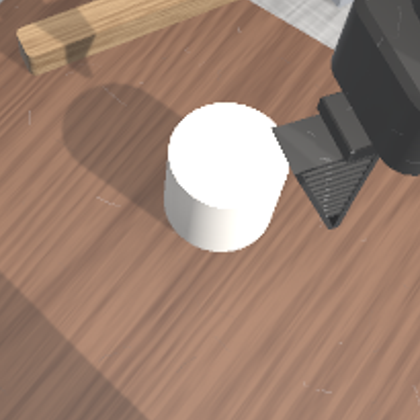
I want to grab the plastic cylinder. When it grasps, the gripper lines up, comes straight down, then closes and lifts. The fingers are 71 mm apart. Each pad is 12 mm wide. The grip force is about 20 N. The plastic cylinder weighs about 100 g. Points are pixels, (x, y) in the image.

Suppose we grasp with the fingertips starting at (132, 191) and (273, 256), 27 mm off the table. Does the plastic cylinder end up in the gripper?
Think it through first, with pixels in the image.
Way in: clear.
The fingers overlap it by 22 mm from their tips.
They meet a corner or a slope.
That's too steep for friction to hold.
Answer: No.
